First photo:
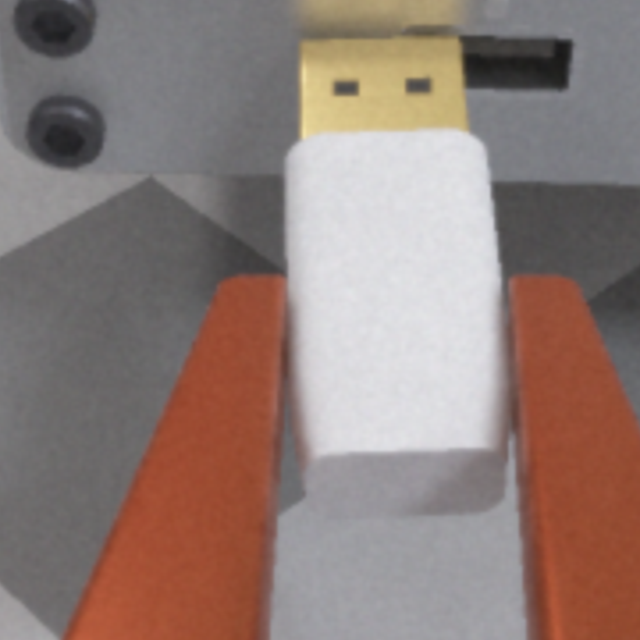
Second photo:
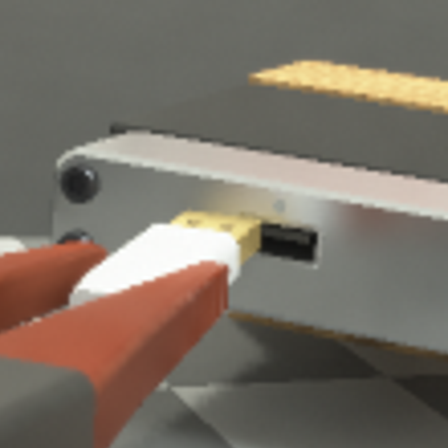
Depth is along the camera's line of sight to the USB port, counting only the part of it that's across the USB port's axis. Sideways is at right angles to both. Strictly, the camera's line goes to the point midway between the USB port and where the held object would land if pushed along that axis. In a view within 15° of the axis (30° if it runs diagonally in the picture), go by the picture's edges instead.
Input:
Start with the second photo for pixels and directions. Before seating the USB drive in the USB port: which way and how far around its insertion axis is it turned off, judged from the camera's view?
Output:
counterclockwise 2°
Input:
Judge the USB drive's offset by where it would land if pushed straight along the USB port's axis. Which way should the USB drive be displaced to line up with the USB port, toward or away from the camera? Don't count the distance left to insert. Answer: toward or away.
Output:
toward
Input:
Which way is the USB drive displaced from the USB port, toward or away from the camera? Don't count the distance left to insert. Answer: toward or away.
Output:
away
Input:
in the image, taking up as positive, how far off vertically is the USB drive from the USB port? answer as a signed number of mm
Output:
+5.1 mm
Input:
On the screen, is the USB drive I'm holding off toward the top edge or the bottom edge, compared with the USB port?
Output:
top
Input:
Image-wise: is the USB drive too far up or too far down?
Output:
Too far up
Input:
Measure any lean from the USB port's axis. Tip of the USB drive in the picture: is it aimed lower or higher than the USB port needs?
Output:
higher
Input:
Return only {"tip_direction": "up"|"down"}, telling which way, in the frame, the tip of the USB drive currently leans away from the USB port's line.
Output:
{"tip_direction": "up"}
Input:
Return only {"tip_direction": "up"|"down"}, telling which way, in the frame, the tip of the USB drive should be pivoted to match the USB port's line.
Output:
{"tip_direction": "down"}
